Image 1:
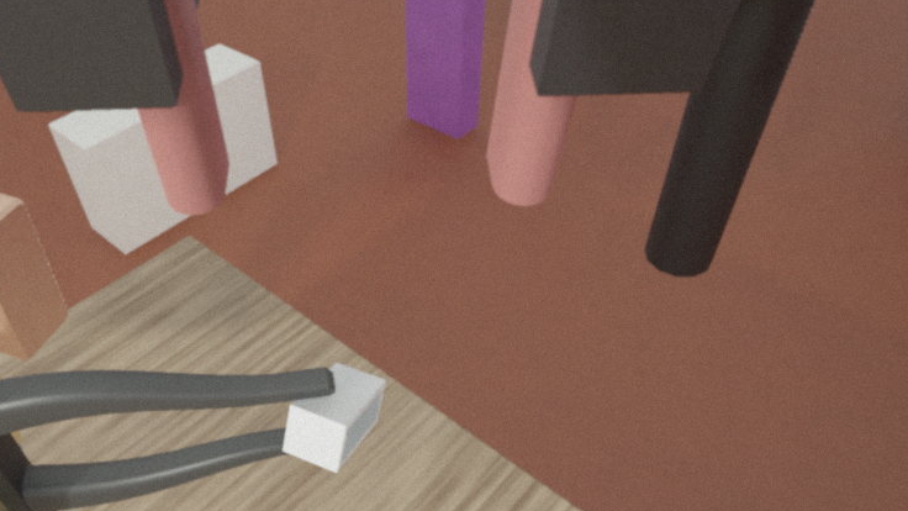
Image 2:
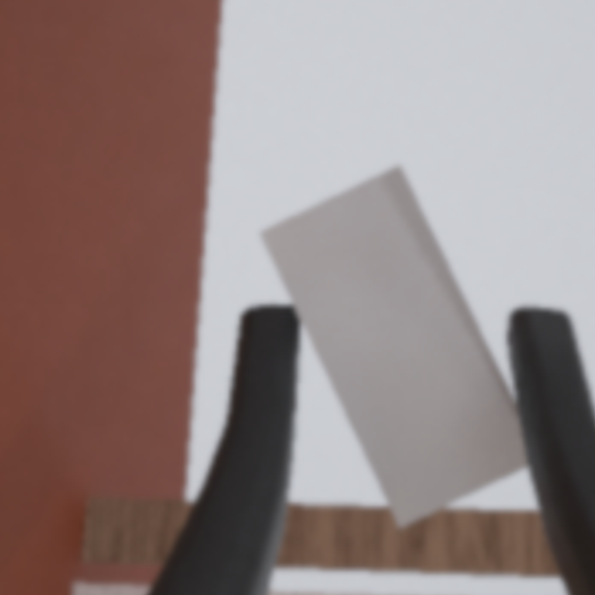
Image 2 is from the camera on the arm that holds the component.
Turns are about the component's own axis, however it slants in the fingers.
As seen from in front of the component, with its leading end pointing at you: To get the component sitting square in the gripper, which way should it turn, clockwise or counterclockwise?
counterclockwise
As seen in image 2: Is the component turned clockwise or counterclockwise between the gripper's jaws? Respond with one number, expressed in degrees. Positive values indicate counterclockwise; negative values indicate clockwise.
26.2
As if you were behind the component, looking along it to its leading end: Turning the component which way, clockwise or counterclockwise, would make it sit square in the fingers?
clockwise
